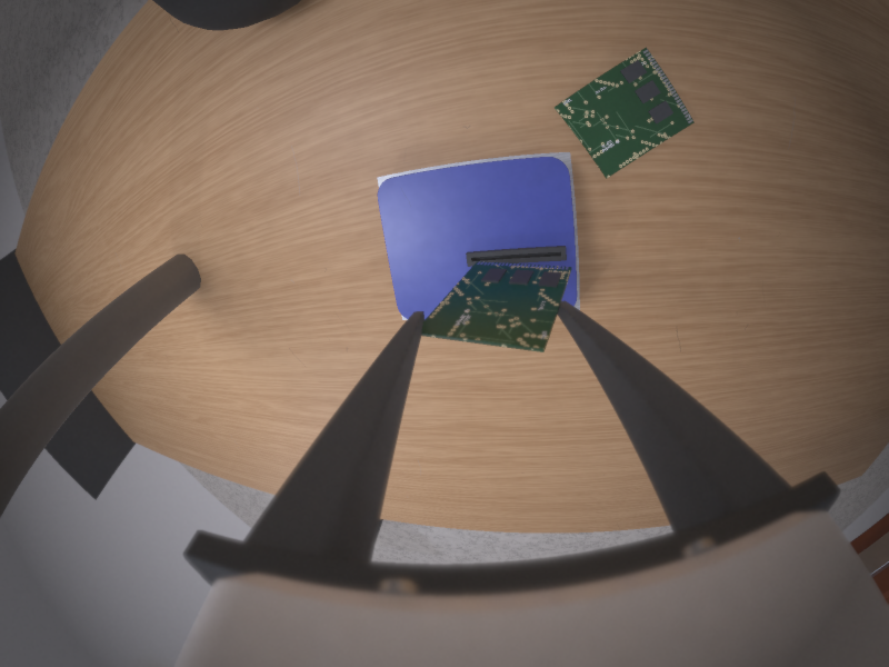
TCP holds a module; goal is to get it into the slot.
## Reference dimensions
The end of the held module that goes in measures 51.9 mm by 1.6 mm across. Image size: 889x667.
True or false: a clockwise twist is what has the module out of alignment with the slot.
True
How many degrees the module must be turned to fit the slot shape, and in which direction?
2° counterclockwise
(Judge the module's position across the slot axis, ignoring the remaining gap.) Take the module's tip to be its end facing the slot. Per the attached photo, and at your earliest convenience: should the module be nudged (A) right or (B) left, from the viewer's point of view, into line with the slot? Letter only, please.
B
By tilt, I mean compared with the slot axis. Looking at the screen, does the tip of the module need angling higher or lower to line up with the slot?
Lower
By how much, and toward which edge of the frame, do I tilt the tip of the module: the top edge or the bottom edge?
12° toward the bottom edge
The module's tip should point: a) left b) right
a
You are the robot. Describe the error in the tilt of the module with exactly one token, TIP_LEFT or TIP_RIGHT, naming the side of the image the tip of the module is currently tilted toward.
TIP_RIGHT
